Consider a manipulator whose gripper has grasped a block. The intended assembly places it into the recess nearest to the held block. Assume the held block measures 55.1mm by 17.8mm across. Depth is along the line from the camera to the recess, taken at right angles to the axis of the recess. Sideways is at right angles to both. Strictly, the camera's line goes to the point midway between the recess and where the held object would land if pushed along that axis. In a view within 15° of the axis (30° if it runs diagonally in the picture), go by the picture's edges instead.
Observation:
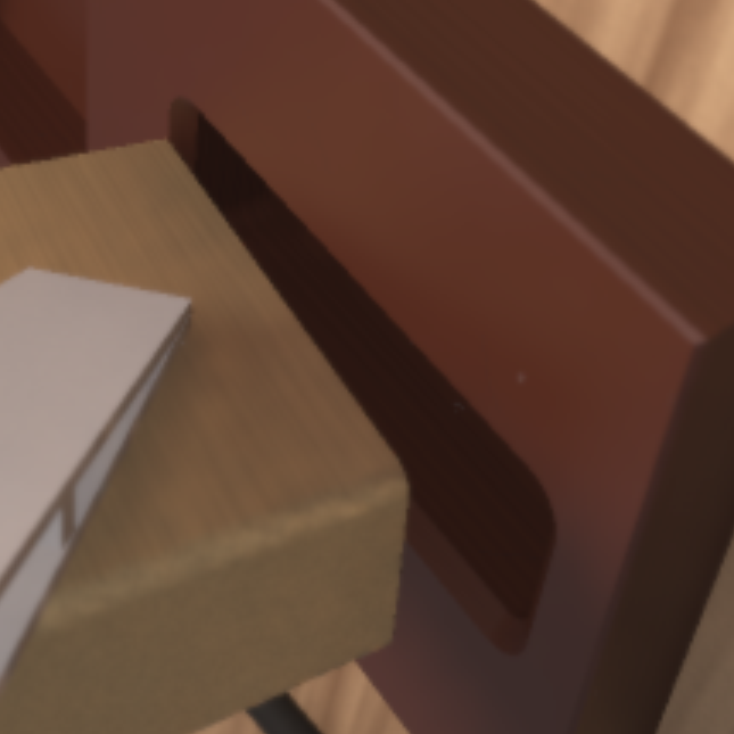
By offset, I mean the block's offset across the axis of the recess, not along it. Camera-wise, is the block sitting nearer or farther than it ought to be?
farther
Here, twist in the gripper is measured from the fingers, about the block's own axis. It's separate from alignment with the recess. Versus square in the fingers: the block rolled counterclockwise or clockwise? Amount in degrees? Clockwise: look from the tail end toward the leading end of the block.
0.0 degrees
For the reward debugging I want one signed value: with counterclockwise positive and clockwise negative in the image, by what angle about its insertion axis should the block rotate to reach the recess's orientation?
-10.1°
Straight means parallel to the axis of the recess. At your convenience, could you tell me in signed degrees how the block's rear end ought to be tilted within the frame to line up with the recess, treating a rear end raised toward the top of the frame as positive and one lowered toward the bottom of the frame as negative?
-10.1°
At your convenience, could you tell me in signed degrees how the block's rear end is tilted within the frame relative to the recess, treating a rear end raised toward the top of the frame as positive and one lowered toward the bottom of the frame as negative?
+10.1°
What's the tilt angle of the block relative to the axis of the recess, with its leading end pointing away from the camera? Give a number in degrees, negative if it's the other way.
-3.3
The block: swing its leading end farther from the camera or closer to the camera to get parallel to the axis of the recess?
Farther
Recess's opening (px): [330, 354]
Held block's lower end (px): [261, 358]
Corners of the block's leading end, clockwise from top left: [162, 131], [411, 476], [391, 655], [158, 277]
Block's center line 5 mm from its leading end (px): [206, 375]
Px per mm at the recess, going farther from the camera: 4.8
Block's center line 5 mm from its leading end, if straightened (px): [210, 384]
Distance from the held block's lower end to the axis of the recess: 3.0 mm
